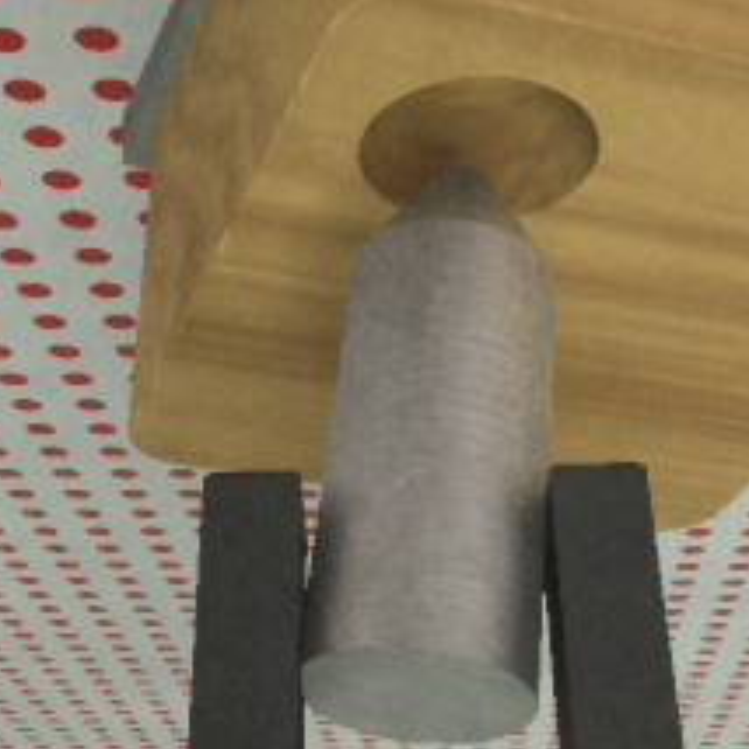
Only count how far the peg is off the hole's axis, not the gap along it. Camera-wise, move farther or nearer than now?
Farther
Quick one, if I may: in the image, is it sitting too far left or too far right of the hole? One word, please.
left
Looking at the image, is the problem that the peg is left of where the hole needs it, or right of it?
It's left of it.
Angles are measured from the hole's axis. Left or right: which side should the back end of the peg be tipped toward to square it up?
Right
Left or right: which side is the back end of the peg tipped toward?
Left
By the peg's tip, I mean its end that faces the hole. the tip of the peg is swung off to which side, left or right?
right
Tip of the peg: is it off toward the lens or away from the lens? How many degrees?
Away from the lens, 2.1°
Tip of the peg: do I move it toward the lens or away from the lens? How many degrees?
Toward the lens, 2.1°
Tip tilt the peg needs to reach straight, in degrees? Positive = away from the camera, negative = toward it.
-2.1°
